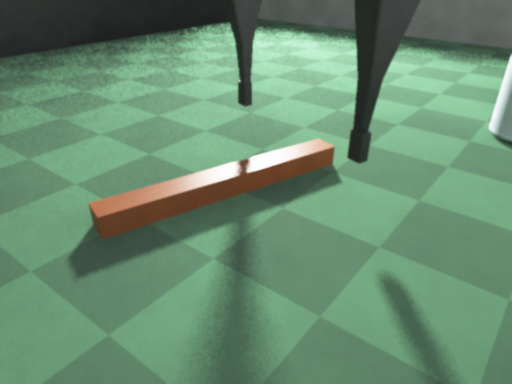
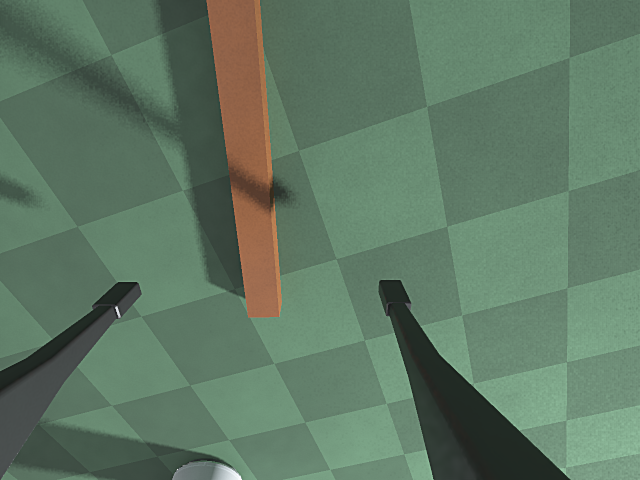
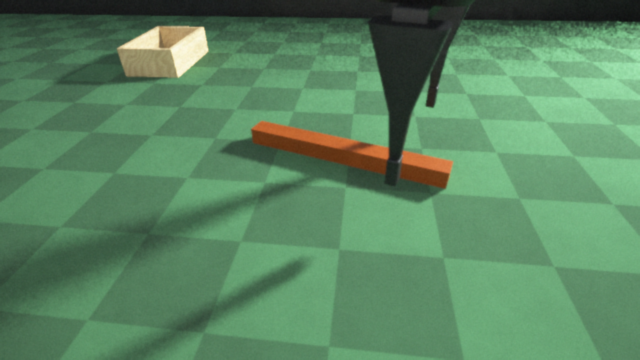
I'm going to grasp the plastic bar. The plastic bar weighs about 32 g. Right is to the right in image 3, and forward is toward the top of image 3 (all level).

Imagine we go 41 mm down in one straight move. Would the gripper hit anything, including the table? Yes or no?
Yes
